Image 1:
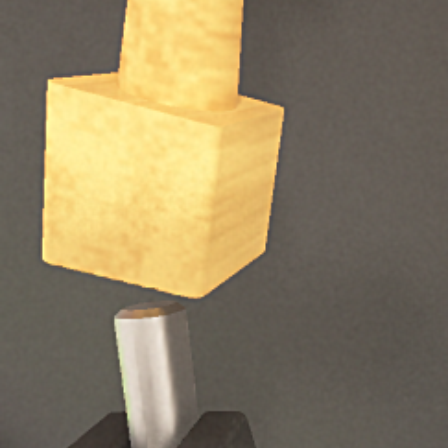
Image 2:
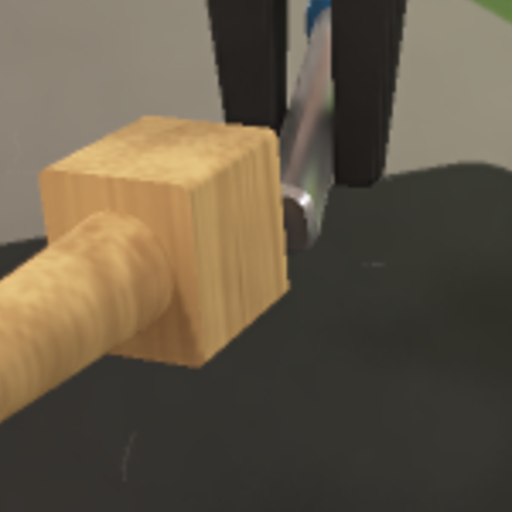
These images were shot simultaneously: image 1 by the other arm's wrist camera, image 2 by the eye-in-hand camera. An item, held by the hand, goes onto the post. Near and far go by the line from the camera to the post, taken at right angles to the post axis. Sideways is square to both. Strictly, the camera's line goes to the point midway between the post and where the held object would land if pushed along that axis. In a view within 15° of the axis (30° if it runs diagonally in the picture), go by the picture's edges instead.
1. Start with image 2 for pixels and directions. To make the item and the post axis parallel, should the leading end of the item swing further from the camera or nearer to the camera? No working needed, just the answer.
nearer

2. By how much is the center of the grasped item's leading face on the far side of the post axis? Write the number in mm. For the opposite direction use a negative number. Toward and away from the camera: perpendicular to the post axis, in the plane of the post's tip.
-4.5

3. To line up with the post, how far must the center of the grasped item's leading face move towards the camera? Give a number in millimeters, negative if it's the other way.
-4.5

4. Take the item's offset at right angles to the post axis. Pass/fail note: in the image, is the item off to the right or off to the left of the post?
Off to the left

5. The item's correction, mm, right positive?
9.0 mm
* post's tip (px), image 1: [150, 305]
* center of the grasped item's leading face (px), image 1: [165, 255]
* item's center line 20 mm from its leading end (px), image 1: [179, 101]
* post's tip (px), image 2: [286, 224]
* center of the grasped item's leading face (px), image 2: [216, 205]
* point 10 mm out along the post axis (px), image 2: [274, 267]
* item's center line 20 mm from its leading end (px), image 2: [125, 267]
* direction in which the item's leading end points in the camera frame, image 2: [0.28, -0.38, 0.88]
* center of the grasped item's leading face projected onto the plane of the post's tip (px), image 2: [227, 174]
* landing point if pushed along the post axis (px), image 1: [172, 312]

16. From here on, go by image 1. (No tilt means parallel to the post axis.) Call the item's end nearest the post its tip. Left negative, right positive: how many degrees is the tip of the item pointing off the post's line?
-10°

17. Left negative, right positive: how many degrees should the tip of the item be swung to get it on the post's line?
10°
